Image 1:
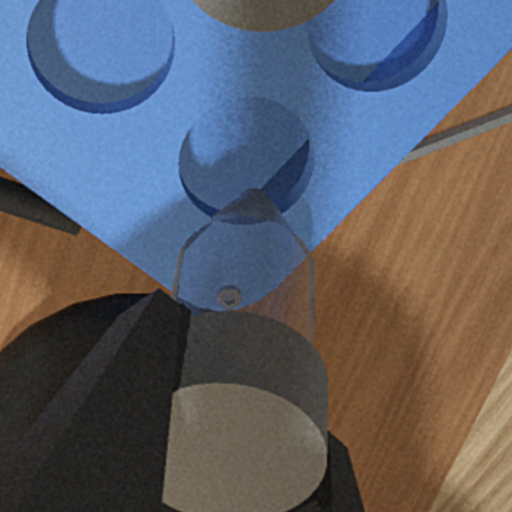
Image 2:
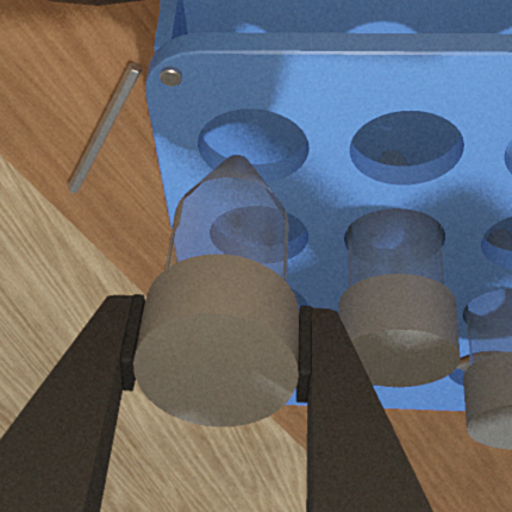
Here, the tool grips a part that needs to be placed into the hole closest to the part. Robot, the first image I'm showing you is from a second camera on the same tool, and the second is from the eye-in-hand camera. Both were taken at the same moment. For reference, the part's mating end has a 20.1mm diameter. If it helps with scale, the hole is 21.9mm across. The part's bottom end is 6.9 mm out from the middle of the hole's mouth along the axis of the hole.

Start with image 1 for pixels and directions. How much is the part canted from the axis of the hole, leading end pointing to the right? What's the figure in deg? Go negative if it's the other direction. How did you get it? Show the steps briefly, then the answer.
Leading end at [253, 201]
50 mm back along its center line: [228, 435]
If it were straight, that would be at [312, 375]
The difference has a component of 100.7 px to the left
At about 8.31 px/mm, that's 100.7 / 8.31 = 12.1 mm
Its rear end leans asin(12.1 / 50) = 14° that way, so its leading end points to the right
Answer: 14
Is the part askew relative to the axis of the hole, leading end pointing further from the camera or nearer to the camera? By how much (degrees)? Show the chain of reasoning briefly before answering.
Leading end at [253, 201]
50 mm back along its center line: [228, 435]
If it were straight, that would be at [312, 375]
The difference has a component of 38.9 px further from the camera
At about 6.82 px/mm, that's 38.9 / 6.82 = 5.7 mm
Its rear end leans asin(5.7 / 50) = 7° that way, so its leading end points nearer to the camera
Answer: 7 degrees nearer
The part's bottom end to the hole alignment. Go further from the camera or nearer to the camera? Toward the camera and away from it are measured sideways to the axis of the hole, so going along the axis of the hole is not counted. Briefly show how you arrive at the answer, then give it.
Image 1: leading end at [253, 201], hole at [247, 162]
Image 2: leading end at [237, 165], hole at [253, 147]
Let g be the gap along the axis, d the offset away from image 1's camera, and s the offset to the right in image 1
s ≈ -1.0 mm
In image 1 it looks 6.0 mm out along the axis: 0.4 g + 0.92 d + 0.01 s = 6.0
In image 2 it looks 3.6 mm out along the axis: 0.76 g - 0.27 d + 0.6 s = 3.6
Solving: g = 6.8 mm, d = 3.6 mm
Answer: Nearer
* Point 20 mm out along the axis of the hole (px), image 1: [265, 215]
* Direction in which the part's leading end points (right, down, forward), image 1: [0.05, -0.63, 0.78]
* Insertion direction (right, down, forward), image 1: [-0.15, -0.47, 0.87]
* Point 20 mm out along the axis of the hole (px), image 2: [247, 229]
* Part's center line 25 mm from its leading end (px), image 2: [228, 249]
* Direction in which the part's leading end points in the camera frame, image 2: [0.05, -0.63, 0.78]
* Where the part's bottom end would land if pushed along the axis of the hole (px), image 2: [239, 138]
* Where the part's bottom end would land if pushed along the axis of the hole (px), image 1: [247, 183]
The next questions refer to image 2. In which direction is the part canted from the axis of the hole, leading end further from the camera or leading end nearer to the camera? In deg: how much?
16 degrees further
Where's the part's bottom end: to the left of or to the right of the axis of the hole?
Left
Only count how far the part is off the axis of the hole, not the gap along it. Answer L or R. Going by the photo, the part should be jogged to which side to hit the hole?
R
